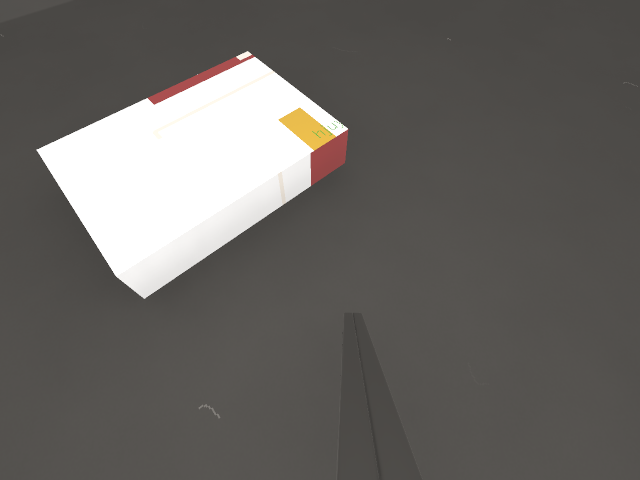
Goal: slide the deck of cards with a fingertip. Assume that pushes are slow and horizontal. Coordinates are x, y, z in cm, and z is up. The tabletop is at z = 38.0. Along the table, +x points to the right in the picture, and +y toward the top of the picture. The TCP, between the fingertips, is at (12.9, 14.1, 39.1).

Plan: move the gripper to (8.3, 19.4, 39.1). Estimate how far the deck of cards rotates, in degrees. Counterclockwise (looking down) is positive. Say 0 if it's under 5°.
0
